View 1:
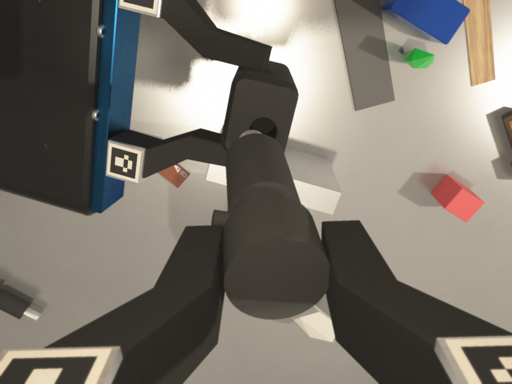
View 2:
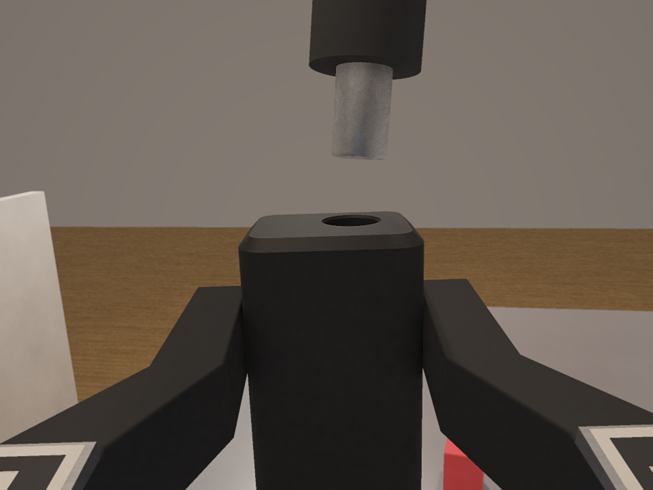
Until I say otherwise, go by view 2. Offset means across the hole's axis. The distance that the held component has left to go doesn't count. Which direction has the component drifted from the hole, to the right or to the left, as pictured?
It has drifted to the right.

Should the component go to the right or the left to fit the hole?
It should go to the left.

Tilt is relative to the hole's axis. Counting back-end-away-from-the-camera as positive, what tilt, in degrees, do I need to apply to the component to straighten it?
-7 degrees

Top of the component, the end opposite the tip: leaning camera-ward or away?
Away

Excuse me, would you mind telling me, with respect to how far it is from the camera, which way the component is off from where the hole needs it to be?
Too near the camera

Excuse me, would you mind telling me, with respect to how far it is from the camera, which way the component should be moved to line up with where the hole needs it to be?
Farther from the camera

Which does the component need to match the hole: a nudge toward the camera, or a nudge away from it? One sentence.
It needs a nudge away from the camera.

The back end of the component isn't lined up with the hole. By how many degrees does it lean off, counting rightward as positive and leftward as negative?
+5°

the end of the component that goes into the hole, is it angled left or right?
left
